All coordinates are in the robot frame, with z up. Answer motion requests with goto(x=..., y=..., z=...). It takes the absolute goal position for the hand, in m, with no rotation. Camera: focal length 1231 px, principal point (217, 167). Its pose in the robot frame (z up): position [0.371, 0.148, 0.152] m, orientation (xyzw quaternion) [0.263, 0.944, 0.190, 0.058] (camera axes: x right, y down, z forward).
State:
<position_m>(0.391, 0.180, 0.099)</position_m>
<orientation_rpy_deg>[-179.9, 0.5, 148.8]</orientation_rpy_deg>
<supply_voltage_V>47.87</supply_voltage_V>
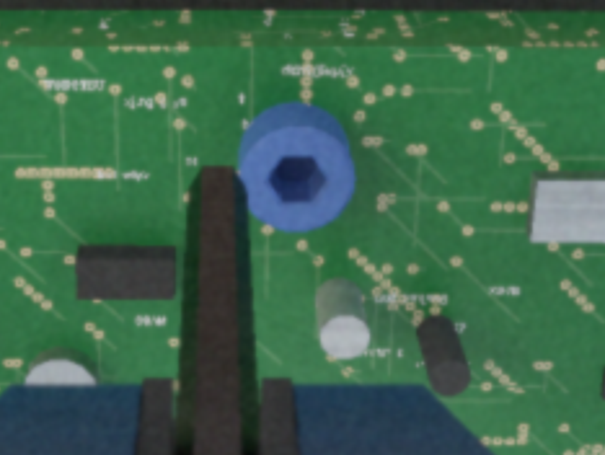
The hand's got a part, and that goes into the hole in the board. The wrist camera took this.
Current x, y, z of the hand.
(0.391, 0.180, 0.099)
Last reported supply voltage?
47.87 V
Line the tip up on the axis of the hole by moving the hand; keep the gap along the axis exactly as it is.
goto(x=0.388, y=0.188, z=0.099)
